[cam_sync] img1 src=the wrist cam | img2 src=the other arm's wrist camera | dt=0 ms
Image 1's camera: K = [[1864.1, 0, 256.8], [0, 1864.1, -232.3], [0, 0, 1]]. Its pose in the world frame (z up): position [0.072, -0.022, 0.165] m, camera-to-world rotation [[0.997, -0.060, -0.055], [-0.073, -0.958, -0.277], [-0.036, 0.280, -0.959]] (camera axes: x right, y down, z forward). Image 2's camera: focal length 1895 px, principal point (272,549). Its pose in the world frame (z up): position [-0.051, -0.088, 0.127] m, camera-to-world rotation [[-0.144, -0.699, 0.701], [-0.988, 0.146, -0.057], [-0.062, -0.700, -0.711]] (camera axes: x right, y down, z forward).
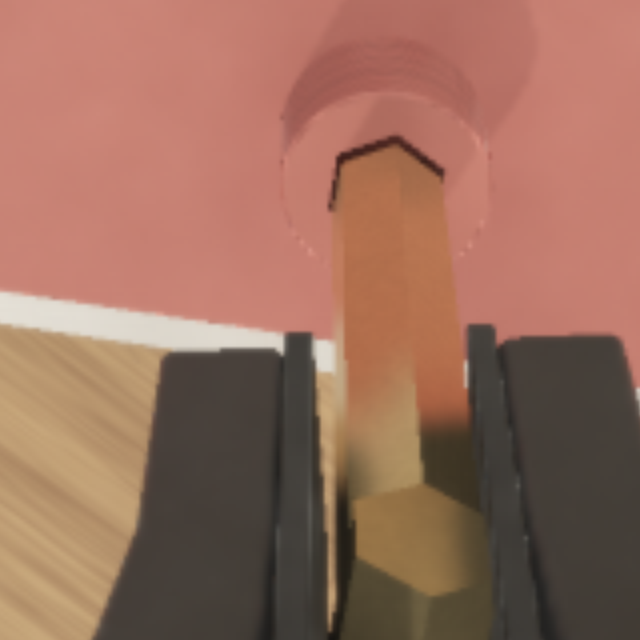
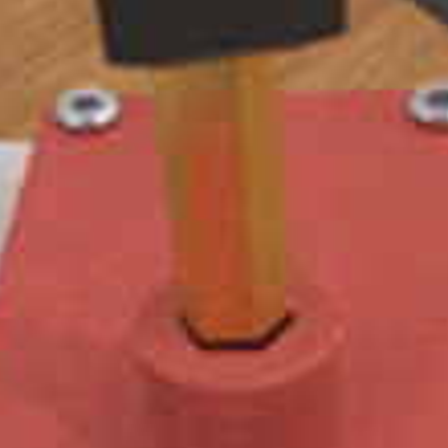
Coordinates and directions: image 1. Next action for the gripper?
It's lined up and straight, so slide it straight in.
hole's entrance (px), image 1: (386,190)
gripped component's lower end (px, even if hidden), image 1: (386,193)
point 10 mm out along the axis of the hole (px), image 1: (390,255)
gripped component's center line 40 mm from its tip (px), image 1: (407,525)
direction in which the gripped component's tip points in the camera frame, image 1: [0.04, -0.28, 0.96]
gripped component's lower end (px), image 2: (236,313)
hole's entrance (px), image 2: (236,318)
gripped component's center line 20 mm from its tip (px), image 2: (216,102)
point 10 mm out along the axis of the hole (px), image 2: (227,218)
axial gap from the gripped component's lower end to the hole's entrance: 0.5 mm
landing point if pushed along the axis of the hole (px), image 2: (236,318)
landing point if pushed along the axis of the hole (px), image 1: (386,190)

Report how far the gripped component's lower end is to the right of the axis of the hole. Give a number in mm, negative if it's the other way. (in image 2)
0.0
